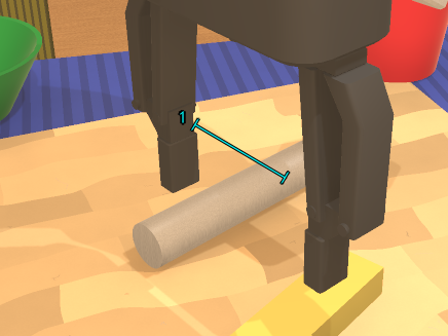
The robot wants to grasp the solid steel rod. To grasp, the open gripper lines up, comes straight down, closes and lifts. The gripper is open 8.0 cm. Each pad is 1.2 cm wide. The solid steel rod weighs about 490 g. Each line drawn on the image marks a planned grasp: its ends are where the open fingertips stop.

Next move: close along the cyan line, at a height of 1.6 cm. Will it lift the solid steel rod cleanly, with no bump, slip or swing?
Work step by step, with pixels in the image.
Open fingertips: [194, 124] and [284, 177]
Way in: a finger hits the solid steel rod at [277, 172].
Answer: No.
